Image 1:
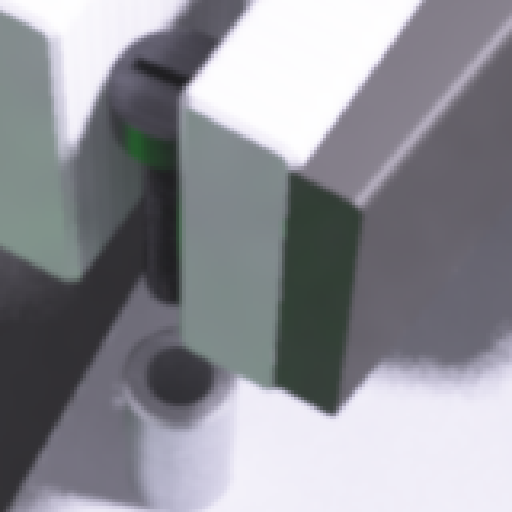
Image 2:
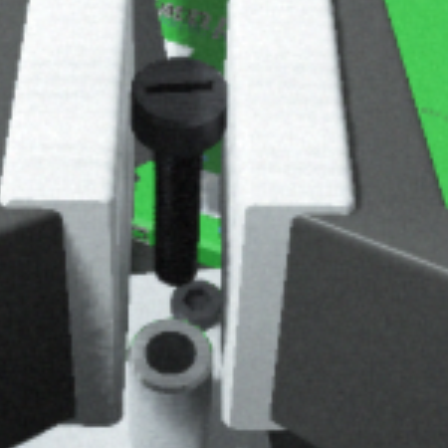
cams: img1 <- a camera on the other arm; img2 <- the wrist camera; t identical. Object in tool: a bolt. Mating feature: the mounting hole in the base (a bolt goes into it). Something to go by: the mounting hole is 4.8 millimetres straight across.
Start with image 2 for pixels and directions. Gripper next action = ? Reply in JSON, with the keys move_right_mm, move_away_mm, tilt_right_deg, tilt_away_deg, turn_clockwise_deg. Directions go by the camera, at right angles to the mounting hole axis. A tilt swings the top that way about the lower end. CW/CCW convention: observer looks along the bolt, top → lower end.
{"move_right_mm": -0.3, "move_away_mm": -0.1, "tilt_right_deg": 0, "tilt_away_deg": 0, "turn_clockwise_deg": 0}
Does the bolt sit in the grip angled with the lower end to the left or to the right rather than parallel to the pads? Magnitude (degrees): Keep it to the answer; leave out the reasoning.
0 deg
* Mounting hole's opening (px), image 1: (180, 375)
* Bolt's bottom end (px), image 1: (175, 281)
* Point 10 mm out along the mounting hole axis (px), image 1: (180, 302)
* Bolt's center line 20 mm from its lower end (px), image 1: (175, 100)
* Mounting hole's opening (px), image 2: (170, 352)
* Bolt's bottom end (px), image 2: (175, 269)
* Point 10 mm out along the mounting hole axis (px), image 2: (171, 287)
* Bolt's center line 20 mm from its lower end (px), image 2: (179, 106)
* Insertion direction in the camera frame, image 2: [-0.01, 0.76, 0.66]
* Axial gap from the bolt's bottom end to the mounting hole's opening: 12 mm
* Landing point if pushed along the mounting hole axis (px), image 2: (174, 352)
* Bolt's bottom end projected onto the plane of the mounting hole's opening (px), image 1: (175, 374)
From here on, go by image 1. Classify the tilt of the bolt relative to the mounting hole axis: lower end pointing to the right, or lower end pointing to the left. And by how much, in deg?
0 deg
